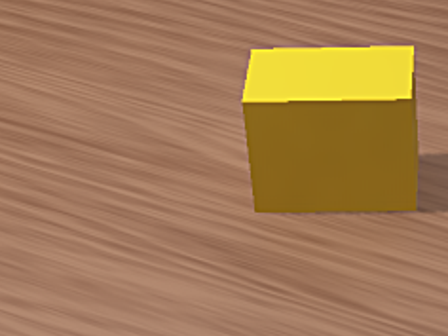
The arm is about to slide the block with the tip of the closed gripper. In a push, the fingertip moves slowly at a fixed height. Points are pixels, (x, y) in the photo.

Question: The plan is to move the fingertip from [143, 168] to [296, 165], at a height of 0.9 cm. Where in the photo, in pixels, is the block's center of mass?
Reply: [334, 129]

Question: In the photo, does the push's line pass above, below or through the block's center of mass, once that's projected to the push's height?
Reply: Through it

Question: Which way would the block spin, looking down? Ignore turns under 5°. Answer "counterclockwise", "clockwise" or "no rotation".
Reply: no rotation
